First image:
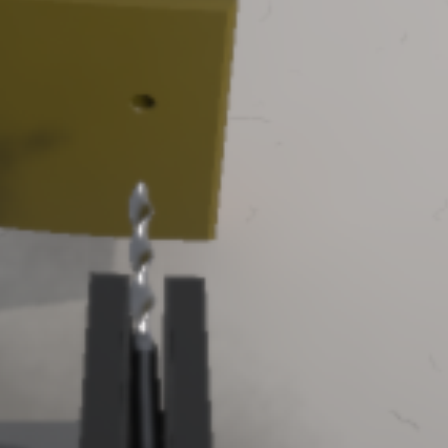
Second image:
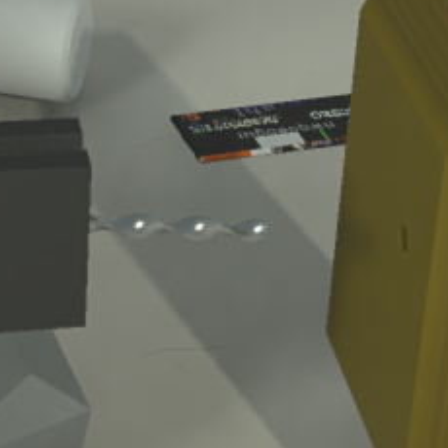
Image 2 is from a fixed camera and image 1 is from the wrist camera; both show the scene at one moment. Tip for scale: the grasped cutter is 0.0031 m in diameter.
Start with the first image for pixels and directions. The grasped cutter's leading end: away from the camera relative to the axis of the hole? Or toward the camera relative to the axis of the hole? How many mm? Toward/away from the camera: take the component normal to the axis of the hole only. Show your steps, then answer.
The first image: leading end at [140, 189], hole at [142, 103]
The second image: leading end at [264, 231], hole at [402, 238]
Let g be the gap along the axis, d the offset away from the first image's camera, and s the offset to the right in the first image
s ≈ 0.2 mm
In the first image it looks 11.7 mm out along the axis: 0.72 g + 0.69 d = 11.7
In the second image it looks -2.0 mm across the axis (down is positive): 0.82 d + 0.58 s = -2.0
Solving: g = 18.7 mm, d = -2.6 mm
So: 2.6 mm toward
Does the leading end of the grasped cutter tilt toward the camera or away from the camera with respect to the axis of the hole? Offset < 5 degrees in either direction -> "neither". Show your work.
If it were straight, the grasped cutter would be seen about 52° from end-on
It's seen about 44° from end-on
Its rear end leans 52 - 44 = 8° toward the camera, so its leading end points away from the camera
So: Away
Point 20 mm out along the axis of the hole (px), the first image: [138, 209]
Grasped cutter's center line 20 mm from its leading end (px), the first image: [142, 305]
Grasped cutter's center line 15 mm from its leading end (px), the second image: [149, 226]
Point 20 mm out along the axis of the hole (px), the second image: [252, 248]
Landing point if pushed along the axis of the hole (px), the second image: [405, 222]
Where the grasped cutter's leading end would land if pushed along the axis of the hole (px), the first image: [144, 90]
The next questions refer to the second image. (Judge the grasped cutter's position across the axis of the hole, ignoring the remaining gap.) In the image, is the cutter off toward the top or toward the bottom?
Top
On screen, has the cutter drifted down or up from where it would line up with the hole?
Up
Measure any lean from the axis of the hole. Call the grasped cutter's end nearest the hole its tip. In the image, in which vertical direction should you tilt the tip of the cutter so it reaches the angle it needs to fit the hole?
Up
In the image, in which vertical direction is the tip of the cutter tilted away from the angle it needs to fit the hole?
Down
